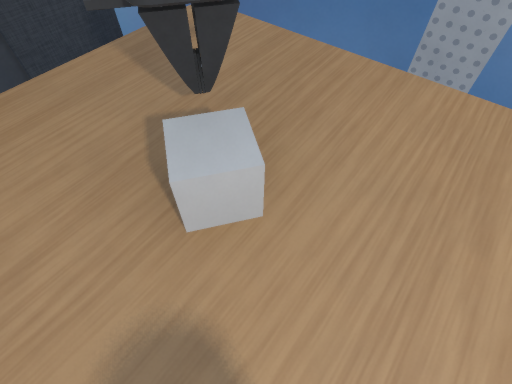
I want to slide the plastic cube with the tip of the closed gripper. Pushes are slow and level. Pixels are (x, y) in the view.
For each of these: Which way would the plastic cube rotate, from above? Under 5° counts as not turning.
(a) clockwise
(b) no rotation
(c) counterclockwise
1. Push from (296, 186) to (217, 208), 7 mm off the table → a
